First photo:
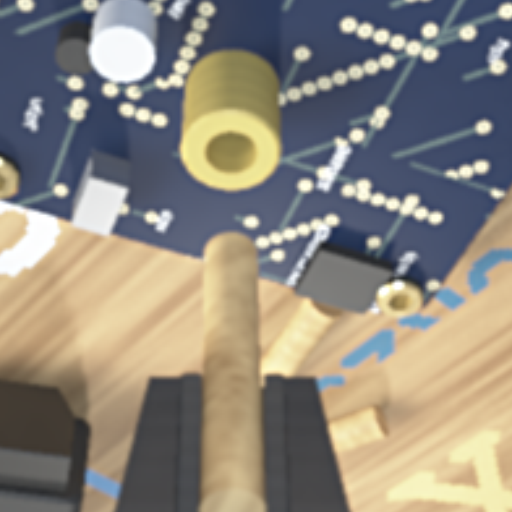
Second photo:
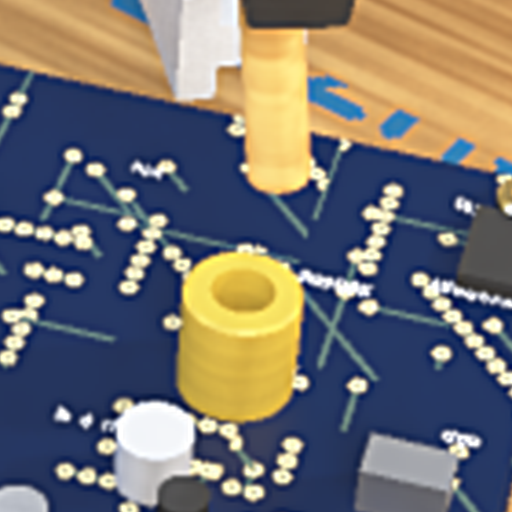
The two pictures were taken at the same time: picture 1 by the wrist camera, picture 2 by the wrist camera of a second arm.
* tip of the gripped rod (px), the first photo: (231, 254)
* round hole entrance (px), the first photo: (231, 152)
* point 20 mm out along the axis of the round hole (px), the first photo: (228, 272)
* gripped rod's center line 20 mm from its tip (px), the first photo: (232, 375)
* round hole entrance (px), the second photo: (243, 290)
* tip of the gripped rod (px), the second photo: (278, 172)
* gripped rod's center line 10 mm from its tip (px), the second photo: (274, 87)
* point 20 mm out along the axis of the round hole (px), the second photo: (258, 130)
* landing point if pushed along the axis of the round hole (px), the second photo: (267, 288)
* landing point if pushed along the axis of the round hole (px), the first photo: (233, 168)
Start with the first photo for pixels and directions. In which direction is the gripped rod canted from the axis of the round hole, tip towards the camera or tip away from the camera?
away
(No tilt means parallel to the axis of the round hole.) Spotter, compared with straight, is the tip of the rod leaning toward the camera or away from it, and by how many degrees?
Away from the camera, 6°
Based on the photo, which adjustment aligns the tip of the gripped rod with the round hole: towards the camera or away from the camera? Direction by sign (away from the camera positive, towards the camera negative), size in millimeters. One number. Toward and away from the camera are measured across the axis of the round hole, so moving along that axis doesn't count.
-2.3
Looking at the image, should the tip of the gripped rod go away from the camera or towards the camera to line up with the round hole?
towards
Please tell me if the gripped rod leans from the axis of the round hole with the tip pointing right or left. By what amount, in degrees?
1 degree left
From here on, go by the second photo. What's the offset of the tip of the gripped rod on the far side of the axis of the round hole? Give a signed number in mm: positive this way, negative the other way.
0.6
